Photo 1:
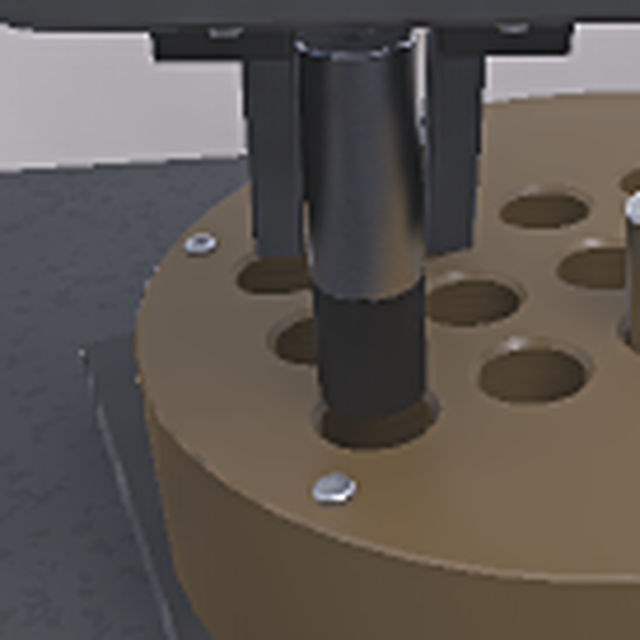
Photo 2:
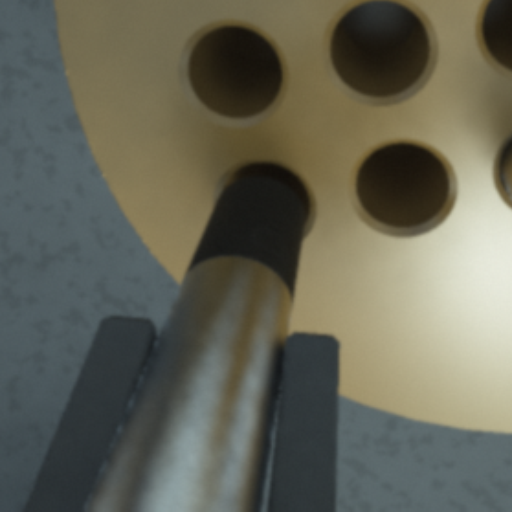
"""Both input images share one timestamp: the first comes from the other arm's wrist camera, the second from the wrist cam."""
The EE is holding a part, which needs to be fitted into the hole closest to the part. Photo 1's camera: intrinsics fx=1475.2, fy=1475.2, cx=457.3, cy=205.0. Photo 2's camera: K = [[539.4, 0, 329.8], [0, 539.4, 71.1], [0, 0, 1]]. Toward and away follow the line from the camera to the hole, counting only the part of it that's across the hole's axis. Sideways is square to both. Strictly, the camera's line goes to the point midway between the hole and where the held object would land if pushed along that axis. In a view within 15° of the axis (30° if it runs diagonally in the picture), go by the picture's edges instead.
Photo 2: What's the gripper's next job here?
Tilt the part's back end 4° left and 4° towards the camera, pivoting on its tip. Move the part 0.8 mm away from the camera. Then push it straight in.
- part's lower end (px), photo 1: (373, 386)
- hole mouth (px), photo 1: (375, 412)
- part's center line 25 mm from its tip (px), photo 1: (366, 261)
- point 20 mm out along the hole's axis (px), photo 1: (364, 310)
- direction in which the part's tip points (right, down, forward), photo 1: [0.01, 0.86, 0.51]
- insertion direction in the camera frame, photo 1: [0.07, 0.90, 0.44]
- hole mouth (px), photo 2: (264, 207)
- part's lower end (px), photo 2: (260, 215)
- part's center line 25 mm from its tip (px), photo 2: (233, 309)
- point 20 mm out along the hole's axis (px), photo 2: (241, 264)
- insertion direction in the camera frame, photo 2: [0.08, -0.26, 0.96]
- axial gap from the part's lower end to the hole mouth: 4.7 mm
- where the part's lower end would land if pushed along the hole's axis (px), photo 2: (265, 203)
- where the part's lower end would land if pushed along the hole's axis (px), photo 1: (375, 409)
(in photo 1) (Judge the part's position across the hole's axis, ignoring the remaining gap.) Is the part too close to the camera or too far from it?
Too far
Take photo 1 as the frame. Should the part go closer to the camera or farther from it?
Closer
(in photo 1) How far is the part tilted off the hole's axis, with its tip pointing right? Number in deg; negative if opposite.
-2
